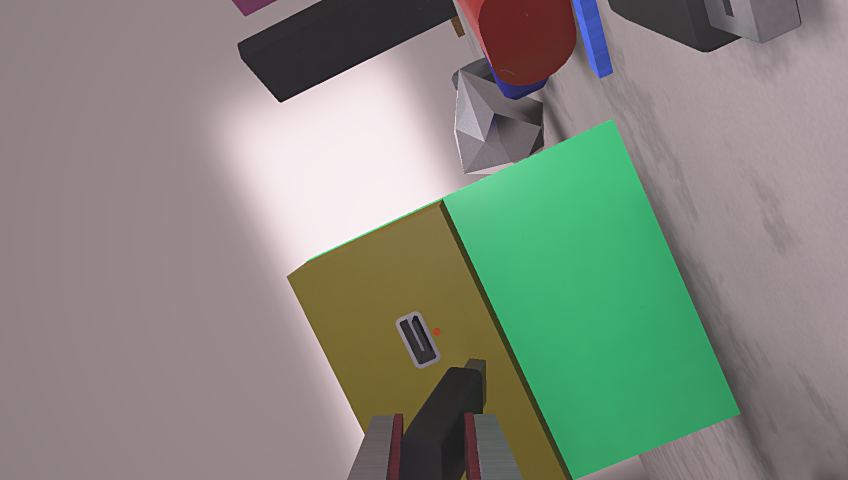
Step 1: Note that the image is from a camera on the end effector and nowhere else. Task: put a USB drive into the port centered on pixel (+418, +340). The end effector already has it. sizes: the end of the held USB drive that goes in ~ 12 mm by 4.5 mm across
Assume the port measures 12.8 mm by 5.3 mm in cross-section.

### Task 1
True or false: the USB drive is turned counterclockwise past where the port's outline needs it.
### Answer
False
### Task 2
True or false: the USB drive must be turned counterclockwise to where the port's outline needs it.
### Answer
True
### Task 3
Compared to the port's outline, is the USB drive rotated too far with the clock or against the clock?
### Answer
with
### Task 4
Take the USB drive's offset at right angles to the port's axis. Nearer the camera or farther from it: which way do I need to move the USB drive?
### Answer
Nearer the camera.
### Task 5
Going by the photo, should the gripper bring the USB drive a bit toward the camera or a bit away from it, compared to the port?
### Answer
A bit toward the camera, 7.5 mm.
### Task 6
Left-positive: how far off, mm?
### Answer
-16.6 mm
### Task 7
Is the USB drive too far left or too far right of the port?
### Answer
right
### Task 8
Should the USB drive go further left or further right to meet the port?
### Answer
left
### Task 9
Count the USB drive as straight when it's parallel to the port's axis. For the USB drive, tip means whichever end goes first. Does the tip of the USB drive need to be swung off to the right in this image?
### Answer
No.
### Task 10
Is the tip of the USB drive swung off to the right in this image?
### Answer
Yes.
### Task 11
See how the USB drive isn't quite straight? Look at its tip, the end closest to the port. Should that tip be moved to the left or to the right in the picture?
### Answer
Left
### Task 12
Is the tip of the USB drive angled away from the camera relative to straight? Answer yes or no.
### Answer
no
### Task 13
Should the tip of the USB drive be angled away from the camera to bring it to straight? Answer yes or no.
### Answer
yes
